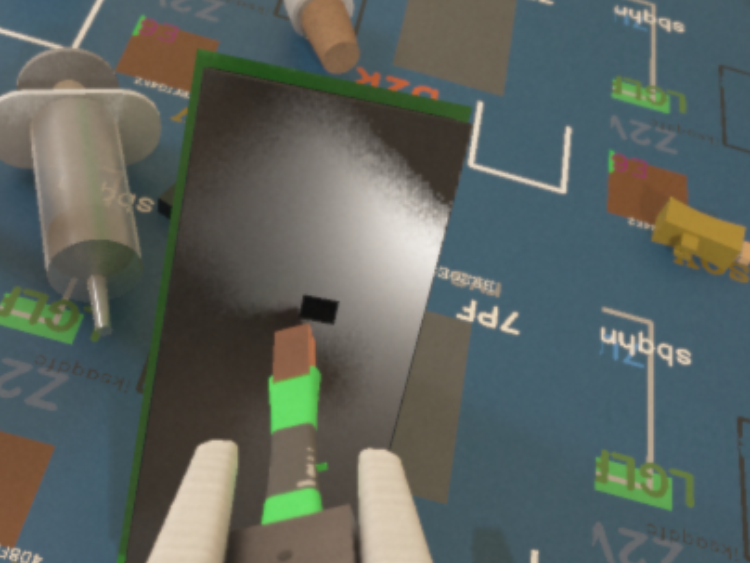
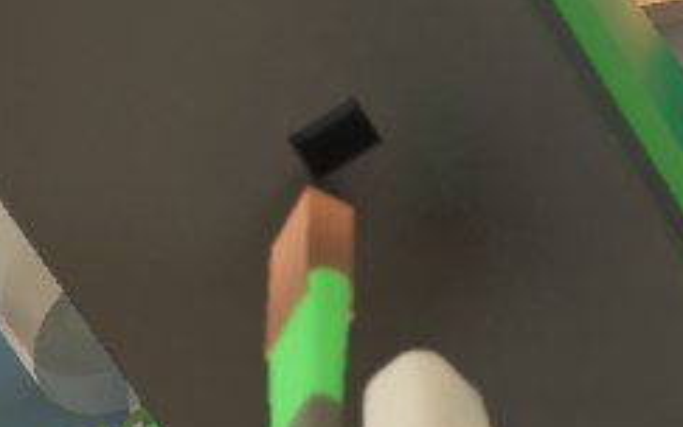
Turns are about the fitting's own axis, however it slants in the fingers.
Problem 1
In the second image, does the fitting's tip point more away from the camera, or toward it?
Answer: Away
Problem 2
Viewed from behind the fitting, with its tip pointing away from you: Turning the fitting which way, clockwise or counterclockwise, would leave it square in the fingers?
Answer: Clockwise
